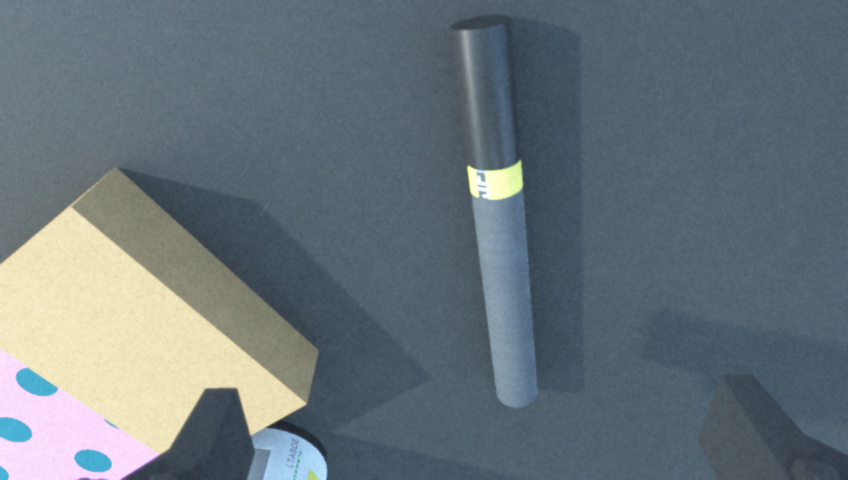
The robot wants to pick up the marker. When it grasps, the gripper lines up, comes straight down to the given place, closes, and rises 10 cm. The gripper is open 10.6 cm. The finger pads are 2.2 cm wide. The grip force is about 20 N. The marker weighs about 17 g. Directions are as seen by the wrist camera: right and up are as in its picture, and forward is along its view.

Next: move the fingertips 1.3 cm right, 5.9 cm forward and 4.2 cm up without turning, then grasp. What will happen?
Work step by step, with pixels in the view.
Open fingertips: (341, 240) and (657, 232)
Their height above the table: 0.5 cm
Way in: clear.
The fingers overlap it by 1.1 cm from their tips.
Width at the pads: 1.8 cm
Once gripped, the pads press on it head-on.
Weight: about 17 g
Center of mass: (502, 241), 0.0 cm horizontally from the middle of where it's gripped
The pads can hold that.
Answer: It's held firmly, and lifts cleanly.

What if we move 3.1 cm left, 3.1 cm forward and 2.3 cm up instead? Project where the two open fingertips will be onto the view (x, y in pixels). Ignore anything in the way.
(170, 308) and (542, 298)

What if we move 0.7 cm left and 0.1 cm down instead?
(216, 426) and (676, 414)

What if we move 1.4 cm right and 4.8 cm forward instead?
(339, 372) and (674, 364)

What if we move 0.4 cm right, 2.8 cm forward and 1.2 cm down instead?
(293, 433) and (673, 424)

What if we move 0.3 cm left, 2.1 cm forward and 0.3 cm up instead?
(258, 387) and (655, 377)

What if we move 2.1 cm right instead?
(338, 421) and (799, 410)
